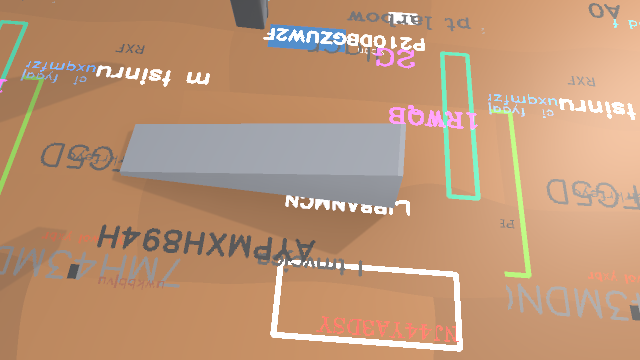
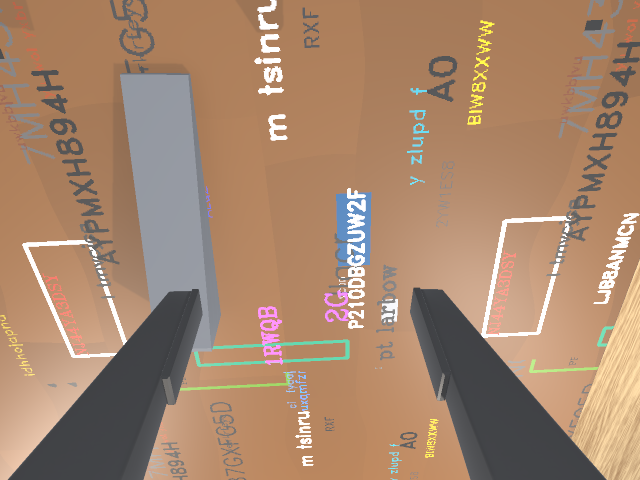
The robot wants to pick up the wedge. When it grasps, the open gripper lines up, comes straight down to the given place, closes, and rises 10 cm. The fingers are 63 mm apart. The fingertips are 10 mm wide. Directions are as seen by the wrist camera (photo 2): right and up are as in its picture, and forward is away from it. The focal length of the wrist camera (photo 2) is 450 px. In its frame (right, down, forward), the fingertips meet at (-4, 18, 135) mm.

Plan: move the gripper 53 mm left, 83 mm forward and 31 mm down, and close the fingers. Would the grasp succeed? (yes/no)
no

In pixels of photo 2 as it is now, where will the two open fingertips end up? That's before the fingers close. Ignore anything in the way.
(135, 341) and (266, 340)

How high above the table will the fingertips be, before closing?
7 mm

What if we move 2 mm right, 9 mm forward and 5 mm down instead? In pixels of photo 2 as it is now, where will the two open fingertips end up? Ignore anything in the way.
(214, 314) and (410, 312)

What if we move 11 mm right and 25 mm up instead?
(237, 216) and (447, 215)

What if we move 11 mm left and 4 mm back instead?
(157, 303) and (375, 301)

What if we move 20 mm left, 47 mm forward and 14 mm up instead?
(181, 249) and (337, 248)
